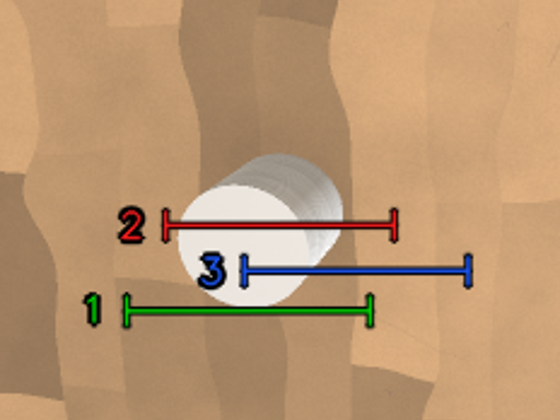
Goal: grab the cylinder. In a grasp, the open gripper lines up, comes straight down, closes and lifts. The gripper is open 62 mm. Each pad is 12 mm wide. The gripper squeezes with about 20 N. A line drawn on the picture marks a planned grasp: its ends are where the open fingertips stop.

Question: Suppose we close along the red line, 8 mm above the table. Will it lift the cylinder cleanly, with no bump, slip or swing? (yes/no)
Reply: yes
